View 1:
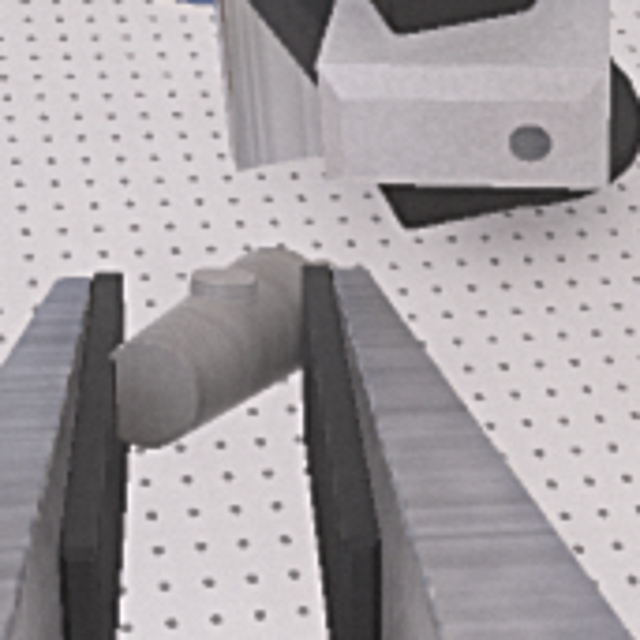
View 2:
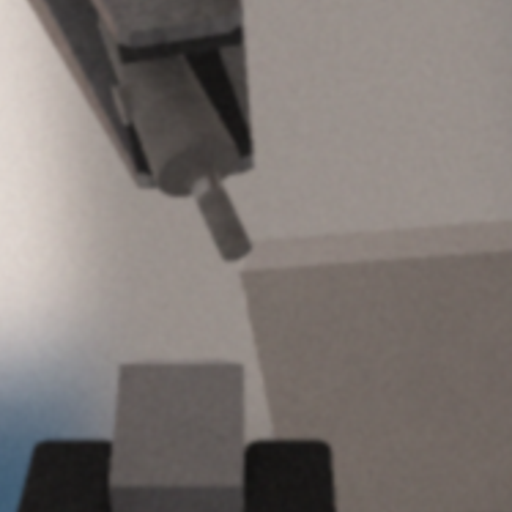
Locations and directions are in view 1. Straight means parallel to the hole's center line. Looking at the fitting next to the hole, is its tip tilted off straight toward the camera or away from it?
Its tip is tilted off away from the camera.
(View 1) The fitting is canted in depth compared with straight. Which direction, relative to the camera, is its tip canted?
Away from the camera
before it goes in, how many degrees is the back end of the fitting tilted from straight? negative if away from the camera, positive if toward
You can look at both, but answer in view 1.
+21°
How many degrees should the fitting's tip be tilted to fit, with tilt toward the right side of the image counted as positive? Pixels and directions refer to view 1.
-13°
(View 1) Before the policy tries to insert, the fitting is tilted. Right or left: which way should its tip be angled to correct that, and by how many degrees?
Left, 13 degrees
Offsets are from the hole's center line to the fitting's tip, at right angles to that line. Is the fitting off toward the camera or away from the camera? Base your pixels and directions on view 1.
away from the camera
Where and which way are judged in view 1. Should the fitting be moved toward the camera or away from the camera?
toward the camera
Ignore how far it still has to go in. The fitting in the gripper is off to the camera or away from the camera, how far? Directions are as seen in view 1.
Away from the camera, 8 mm.
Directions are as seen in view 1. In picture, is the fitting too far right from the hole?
No
